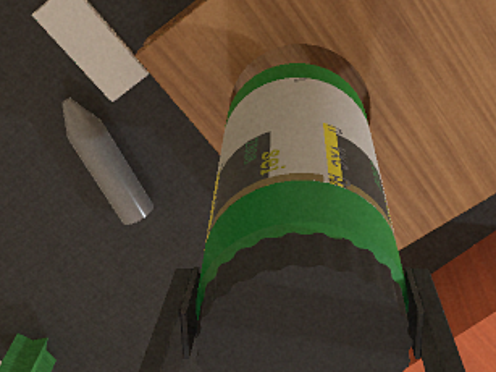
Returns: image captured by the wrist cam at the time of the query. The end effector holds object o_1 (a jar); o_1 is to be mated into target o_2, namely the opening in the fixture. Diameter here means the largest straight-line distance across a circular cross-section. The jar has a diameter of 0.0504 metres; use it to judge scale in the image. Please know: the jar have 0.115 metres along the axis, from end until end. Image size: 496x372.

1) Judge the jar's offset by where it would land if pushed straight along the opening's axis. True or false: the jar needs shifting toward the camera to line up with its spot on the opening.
False
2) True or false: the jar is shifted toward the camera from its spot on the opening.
True
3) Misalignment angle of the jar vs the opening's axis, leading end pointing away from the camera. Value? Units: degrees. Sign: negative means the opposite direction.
-3
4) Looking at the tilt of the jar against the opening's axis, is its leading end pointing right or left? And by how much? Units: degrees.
1 degree left
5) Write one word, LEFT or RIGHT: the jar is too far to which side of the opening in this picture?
LEFT
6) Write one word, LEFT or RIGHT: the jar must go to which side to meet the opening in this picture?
RIGHT
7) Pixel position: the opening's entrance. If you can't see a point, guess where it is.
(300, 113)
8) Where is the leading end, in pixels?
(296, 128)
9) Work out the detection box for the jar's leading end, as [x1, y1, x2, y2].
[232, 66, 360, 183]
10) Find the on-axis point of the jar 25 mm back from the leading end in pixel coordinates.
(297, 160)
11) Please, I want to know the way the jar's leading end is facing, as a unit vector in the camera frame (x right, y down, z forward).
[-0.02, -0.52, 0.86]
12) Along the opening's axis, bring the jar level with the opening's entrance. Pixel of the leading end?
(296, 109)
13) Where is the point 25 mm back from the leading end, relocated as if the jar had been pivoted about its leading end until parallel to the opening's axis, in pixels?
(296, 157)
